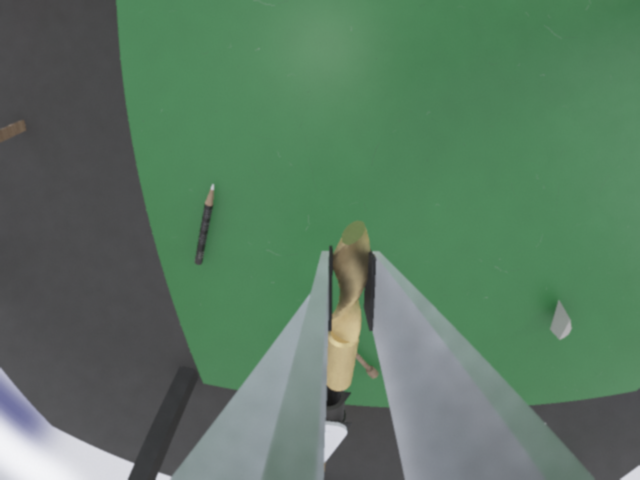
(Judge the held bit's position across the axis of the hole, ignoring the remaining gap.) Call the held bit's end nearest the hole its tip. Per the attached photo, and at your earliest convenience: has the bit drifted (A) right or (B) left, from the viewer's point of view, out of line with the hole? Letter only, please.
A

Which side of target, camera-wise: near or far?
Near.

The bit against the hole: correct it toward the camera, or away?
away

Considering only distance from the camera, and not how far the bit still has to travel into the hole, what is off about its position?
It is too close to the camera

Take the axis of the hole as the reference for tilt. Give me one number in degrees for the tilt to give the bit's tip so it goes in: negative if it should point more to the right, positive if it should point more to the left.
-2°

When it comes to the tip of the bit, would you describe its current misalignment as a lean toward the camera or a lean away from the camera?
Away

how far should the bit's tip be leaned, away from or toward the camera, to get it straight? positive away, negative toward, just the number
-5°
